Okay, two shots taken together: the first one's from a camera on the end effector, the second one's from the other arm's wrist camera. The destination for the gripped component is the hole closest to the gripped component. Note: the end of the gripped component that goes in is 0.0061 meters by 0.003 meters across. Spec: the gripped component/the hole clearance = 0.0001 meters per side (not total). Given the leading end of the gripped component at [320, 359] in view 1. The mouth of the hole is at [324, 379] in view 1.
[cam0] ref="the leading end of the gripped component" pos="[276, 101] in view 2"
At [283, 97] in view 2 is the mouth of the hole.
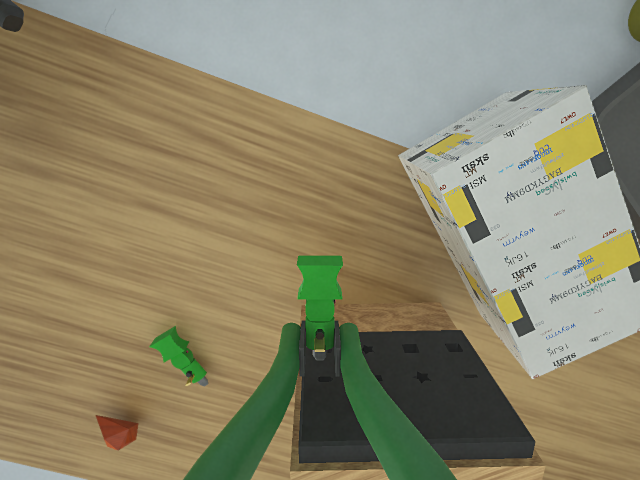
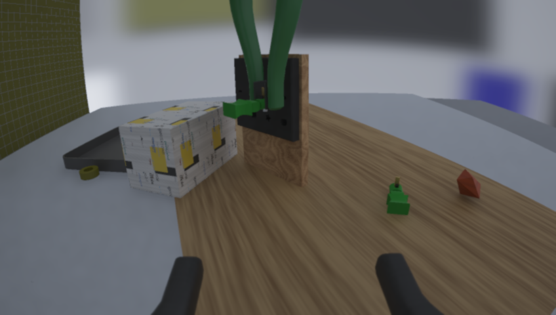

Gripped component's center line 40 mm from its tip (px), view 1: [320, 267]
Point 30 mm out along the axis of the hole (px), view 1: [323, 314]
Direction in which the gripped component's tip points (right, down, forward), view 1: [0.00, 0.95, 0.32]
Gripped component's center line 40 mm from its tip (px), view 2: [232, 109]
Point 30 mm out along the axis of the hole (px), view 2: [253, 102]
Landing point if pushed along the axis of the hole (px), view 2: [284, 99]
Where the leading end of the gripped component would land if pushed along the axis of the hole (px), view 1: [320, 377]

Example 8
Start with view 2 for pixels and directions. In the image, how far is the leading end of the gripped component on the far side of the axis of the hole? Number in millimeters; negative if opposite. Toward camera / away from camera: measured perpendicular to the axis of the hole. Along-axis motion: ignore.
-1

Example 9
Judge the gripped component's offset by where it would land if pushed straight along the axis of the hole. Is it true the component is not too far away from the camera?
Yes

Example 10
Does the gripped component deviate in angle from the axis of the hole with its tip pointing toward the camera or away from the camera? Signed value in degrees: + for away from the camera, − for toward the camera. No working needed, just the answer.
-1

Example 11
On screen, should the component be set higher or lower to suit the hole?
higher

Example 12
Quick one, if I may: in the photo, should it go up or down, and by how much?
Up, 2 mm

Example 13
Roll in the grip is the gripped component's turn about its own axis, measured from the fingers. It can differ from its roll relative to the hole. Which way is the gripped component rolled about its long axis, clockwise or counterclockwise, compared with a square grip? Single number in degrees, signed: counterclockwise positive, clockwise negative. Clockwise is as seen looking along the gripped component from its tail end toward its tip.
0
